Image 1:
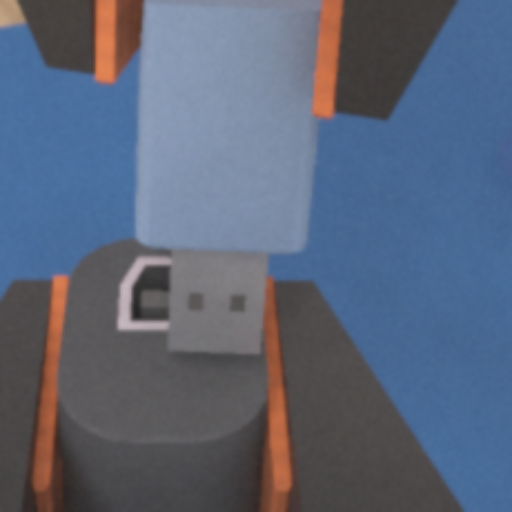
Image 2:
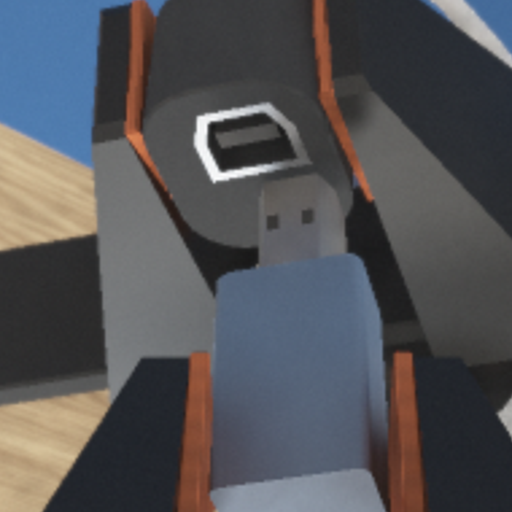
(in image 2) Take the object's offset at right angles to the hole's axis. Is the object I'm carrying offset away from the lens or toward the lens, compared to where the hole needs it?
It's offset away from the lens.
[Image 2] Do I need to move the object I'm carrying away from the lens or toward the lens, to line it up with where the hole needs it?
I need to move it toward the lens.
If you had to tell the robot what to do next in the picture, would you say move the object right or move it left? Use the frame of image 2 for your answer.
I'd say move it left.
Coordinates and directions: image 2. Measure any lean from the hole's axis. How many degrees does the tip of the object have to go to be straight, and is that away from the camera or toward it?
3°, toward the camera
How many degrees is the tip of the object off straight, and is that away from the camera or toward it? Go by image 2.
3°, away from the camera
